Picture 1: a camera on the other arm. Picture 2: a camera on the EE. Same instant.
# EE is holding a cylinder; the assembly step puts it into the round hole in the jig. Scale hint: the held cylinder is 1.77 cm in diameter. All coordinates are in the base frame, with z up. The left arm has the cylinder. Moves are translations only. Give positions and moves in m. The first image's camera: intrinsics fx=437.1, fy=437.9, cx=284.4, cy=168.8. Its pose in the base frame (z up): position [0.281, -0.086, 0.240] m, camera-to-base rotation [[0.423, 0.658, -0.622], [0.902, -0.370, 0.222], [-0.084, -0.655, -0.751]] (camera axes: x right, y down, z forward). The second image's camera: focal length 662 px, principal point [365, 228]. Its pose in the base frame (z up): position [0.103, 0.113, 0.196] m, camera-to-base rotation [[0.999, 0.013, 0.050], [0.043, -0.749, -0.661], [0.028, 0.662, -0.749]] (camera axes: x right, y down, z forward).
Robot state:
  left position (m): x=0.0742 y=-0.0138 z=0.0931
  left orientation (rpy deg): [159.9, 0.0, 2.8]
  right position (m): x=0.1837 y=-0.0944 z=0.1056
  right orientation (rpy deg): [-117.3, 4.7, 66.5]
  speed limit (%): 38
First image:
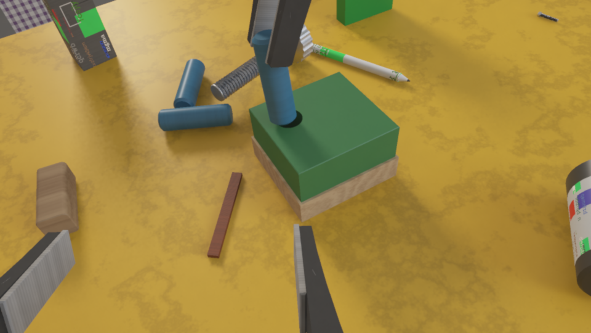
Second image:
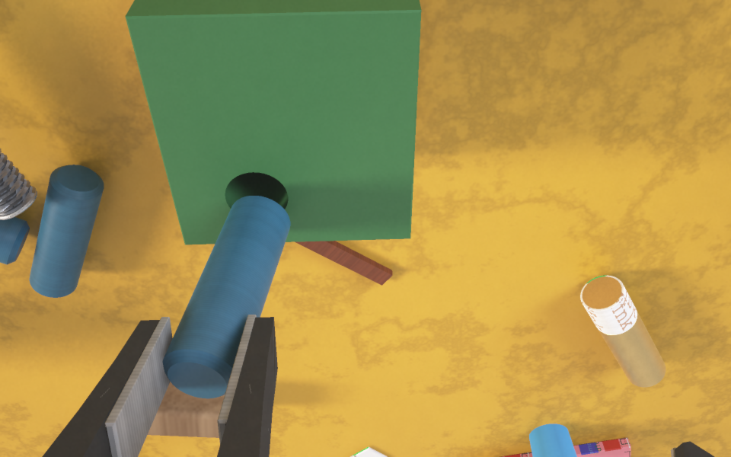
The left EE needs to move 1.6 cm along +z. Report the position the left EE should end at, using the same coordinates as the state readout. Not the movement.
x=0.0742 y=-0.0138 z=0.1091
